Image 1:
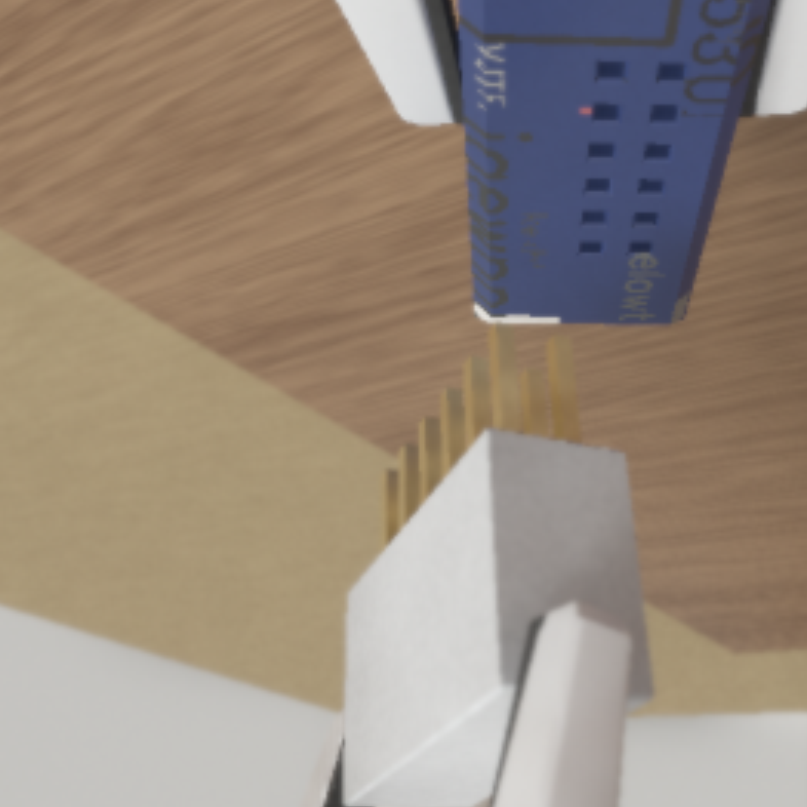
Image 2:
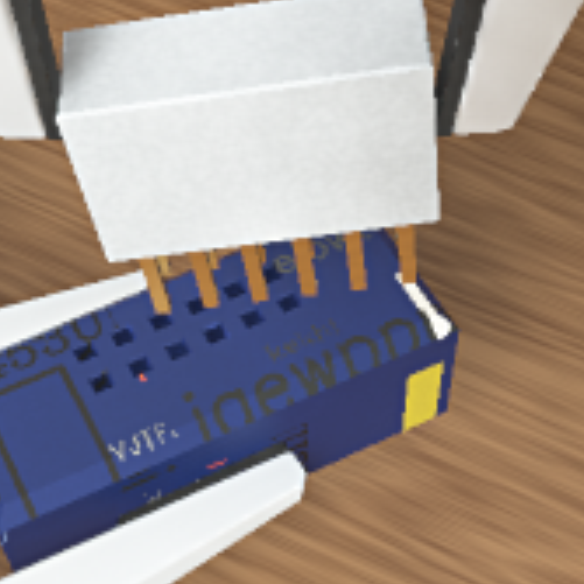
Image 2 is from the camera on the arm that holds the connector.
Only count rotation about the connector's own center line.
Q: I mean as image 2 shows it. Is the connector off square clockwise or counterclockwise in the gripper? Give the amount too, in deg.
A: Counterclockwise, 1.4 degrees
